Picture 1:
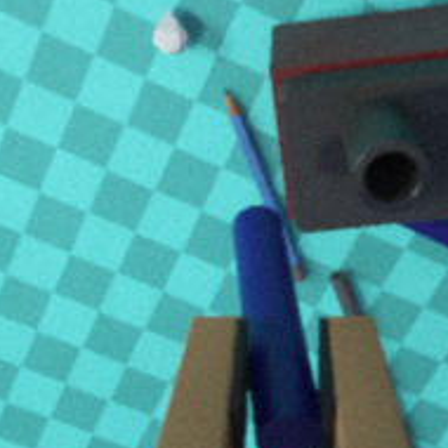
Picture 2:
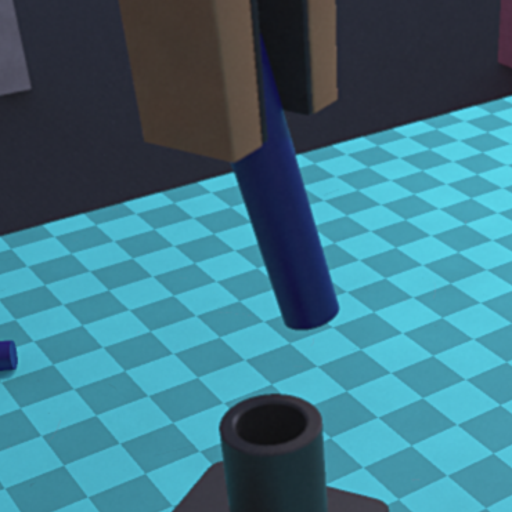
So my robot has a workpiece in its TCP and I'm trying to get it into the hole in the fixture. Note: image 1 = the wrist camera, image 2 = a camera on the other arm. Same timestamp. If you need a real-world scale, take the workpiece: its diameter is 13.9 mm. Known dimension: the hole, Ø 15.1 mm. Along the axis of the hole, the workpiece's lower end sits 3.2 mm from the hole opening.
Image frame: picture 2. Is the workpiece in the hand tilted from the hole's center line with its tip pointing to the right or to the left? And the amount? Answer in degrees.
12° right

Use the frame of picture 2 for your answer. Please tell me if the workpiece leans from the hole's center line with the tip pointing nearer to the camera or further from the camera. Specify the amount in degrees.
0°

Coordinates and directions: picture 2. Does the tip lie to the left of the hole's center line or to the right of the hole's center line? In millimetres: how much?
11 mm right

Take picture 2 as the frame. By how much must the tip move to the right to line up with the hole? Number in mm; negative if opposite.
-11

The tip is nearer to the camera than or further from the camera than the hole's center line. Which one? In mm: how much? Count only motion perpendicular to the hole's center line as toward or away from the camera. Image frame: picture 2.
38 mm further

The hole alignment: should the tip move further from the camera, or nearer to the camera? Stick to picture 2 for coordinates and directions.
Nearer

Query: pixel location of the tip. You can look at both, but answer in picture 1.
(256, 226)

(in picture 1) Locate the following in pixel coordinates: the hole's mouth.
(392, 178)

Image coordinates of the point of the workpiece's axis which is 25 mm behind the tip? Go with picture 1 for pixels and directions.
(266, 283)

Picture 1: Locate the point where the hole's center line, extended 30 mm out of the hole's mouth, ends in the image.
(409, 225)

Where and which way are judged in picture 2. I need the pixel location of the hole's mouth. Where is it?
(270, 422)

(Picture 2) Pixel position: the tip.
(311, 313)

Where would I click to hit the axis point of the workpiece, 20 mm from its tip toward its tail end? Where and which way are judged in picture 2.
(288, 241)

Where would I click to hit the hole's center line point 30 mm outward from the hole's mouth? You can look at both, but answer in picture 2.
(259, 300)

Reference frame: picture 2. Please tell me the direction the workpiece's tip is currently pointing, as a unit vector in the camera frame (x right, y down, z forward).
[0.19, 0.77, 0.61]

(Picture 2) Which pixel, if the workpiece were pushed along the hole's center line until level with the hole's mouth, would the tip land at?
(312, 325)

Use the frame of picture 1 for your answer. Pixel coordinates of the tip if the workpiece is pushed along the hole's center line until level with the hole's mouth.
(257, 221)
